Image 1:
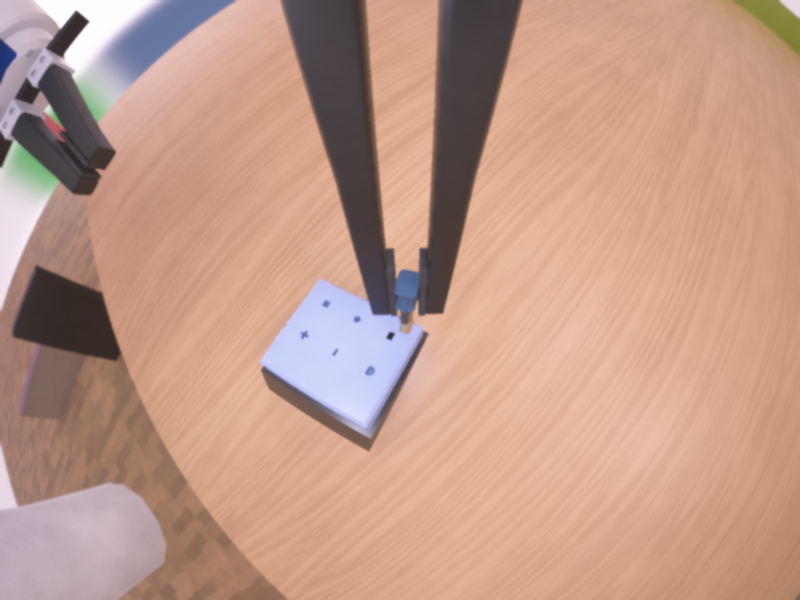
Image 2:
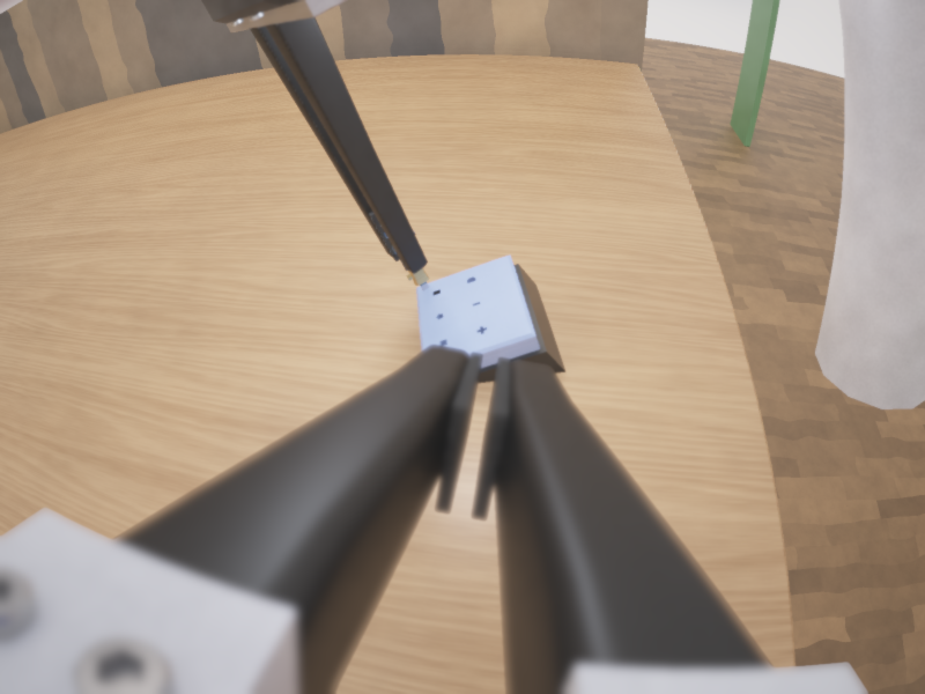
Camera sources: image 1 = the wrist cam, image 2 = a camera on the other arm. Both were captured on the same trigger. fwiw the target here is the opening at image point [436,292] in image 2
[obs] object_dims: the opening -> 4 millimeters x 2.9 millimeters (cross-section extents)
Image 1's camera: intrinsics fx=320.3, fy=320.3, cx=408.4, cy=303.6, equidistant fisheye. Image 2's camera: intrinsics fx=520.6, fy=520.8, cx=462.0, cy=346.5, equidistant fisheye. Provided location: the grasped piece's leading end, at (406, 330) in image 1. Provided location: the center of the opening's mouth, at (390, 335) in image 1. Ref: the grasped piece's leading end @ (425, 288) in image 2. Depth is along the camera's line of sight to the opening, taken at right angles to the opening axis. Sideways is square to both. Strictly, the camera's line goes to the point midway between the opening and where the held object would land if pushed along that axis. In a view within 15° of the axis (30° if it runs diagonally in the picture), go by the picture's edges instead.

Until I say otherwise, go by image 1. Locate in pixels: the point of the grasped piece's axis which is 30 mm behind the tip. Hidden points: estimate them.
(407, 294)
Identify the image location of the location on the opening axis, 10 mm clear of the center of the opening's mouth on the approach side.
(389, 325)
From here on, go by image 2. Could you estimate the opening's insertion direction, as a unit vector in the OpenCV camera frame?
[0.33, 0.62, 0.71]
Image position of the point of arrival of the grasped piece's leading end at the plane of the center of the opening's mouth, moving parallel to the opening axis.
(426, 289)
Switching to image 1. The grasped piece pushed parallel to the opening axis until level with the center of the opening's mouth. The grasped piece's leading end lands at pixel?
(406, 331)
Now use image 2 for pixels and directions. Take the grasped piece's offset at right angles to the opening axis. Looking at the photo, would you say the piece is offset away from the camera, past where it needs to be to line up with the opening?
Yes
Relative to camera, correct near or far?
Near
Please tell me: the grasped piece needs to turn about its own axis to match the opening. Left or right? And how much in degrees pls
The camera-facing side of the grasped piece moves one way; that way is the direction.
Can't tell exactly from this view: probably between 40° left and 11° left. I'd look again from closer, or from another side.
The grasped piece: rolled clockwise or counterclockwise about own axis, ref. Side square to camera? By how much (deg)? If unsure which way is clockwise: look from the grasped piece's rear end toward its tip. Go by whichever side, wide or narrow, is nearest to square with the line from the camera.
Can't tell exactly from this view: probably between 46° clockwise and 10° counterclockwise. A closer look or another angle would help.
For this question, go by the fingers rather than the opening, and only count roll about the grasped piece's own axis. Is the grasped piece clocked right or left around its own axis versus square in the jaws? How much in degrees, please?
Can't tell exactly from this view: probably between 21° left and 9° right. I'd look again from closer, or from another side.
